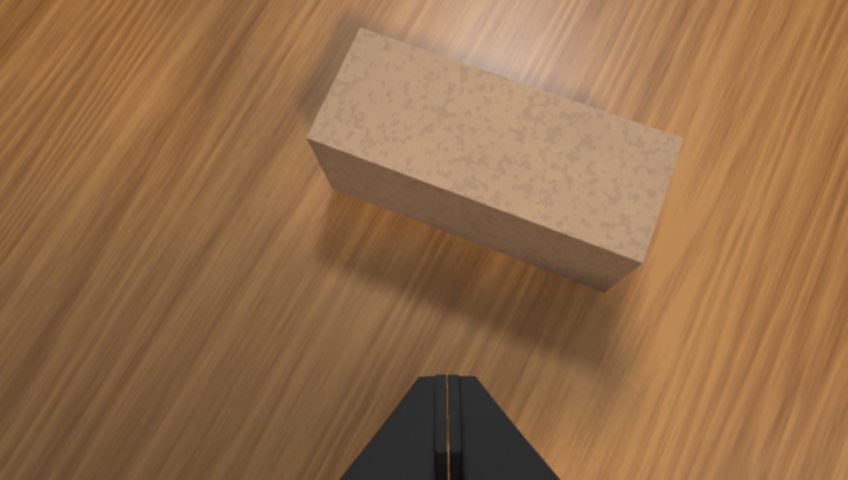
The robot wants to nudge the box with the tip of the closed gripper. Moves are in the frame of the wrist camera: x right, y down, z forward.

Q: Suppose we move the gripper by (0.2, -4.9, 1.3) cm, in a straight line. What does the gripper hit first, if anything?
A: The box

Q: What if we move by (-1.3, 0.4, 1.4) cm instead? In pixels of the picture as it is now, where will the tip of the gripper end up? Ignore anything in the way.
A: (384, 396)

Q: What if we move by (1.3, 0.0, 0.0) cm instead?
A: (515, 393)

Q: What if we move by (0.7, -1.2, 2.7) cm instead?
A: (474, 311)

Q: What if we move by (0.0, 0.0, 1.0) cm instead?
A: (445, 382)
